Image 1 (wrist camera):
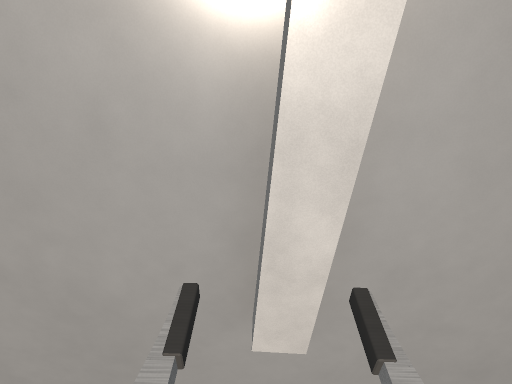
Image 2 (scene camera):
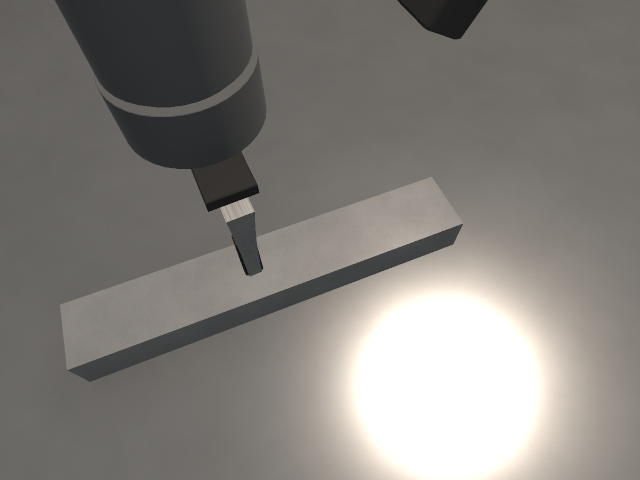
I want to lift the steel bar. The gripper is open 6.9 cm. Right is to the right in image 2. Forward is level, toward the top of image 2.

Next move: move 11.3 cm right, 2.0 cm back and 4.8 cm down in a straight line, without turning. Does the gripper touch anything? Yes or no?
Yes
